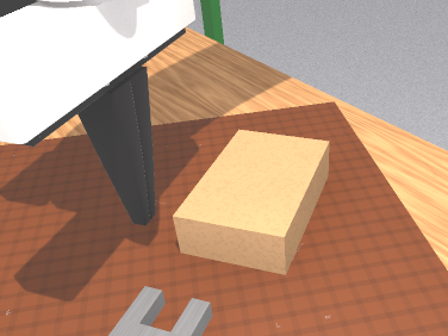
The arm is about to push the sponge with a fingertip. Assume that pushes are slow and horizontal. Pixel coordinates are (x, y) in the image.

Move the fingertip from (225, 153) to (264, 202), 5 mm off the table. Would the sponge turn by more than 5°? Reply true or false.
true
